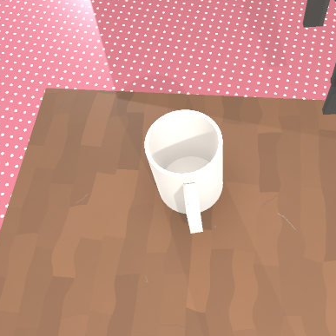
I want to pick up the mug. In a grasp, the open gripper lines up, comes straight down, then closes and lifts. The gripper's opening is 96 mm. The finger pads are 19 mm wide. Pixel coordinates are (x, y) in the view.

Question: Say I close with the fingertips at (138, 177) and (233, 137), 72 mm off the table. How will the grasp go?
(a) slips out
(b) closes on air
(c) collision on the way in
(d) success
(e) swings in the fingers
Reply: d
